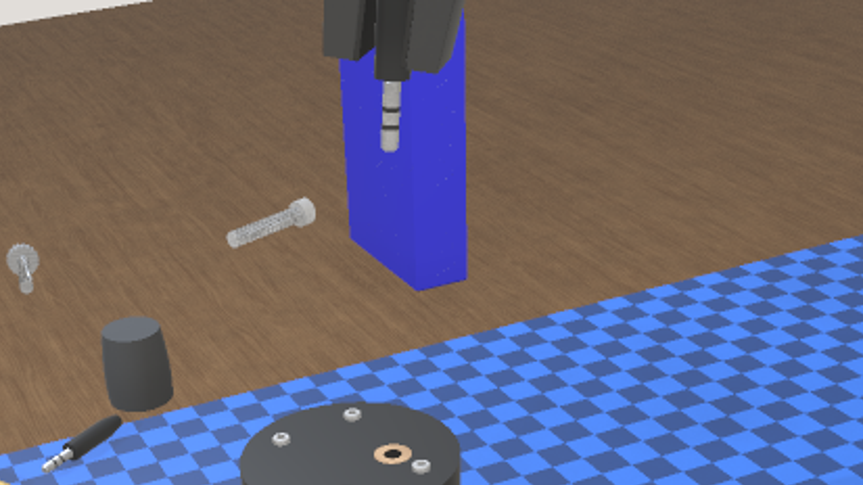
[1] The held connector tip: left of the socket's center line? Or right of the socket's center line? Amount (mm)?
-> Right, 2.2 mm

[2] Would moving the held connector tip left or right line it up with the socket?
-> Left

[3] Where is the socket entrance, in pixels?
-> x=392, y=454

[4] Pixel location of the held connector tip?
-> x=389, y=150

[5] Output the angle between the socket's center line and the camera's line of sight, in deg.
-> 60°

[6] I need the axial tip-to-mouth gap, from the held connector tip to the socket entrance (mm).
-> 70.8 mm

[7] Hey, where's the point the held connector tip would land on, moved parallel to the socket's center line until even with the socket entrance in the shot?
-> x=402, y=452
